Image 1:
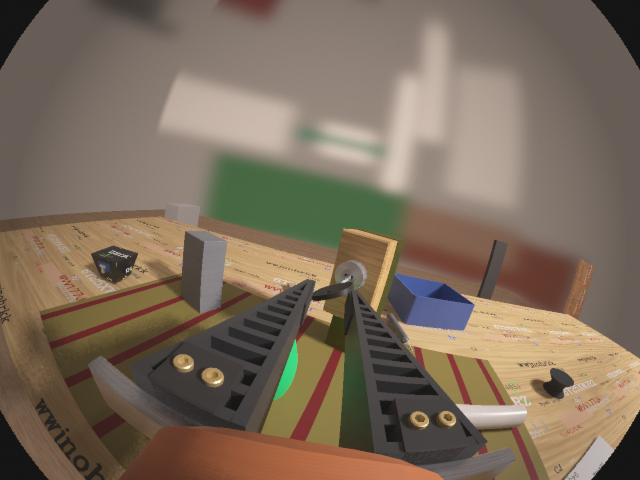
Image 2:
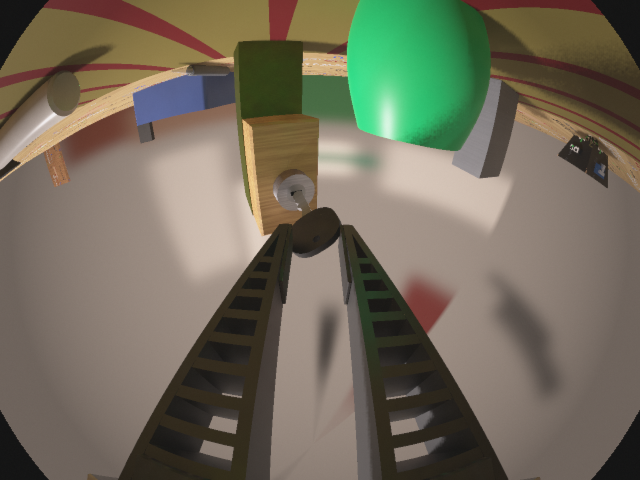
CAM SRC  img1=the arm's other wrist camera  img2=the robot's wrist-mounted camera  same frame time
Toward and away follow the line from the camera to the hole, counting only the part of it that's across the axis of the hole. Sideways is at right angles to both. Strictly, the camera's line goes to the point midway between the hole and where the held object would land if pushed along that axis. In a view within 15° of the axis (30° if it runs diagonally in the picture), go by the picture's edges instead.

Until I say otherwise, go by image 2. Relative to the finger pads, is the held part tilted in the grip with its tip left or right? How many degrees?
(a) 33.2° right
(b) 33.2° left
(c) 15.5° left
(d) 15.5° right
c
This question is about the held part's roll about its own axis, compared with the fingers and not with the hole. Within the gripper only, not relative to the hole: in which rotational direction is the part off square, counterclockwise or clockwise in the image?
Counterclockwise
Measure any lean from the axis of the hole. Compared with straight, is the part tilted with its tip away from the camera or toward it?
It's tilted with its tip away from the camera.
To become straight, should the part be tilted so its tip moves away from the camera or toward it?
It should be tilted so its tip moves toward the camera.
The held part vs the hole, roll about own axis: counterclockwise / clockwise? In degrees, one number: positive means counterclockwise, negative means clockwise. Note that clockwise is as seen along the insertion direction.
29.7
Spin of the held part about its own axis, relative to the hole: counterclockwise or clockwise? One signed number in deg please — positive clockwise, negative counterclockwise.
-29.7
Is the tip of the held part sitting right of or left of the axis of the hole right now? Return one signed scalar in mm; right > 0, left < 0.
0.1
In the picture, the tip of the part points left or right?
right
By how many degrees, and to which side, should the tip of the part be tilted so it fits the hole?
7.0° to the left
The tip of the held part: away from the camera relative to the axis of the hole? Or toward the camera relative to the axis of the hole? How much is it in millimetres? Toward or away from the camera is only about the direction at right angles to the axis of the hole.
Away, 0.1 mm
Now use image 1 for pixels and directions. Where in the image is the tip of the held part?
[348, 276]
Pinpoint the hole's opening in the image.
[348, 276]
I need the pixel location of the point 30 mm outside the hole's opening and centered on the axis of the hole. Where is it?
[333, 283]
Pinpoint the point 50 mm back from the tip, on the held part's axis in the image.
[329, 293]
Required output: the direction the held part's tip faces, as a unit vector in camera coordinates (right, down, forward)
[0.36, -0.07, 0.93]
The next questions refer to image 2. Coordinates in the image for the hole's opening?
[296, 193]
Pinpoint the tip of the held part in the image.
[296, 193]
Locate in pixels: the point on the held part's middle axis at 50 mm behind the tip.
[316, 237]
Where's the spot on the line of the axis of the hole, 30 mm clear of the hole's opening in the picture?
[314, 215]
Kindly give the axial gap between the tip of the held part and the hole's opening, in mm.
0.4 mm
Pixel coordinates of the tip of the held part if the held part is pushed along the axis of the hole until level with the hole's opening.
[296, 193]
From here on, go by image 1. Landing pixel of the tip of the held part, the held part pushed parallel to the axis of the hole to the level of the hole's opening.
[348, 276]
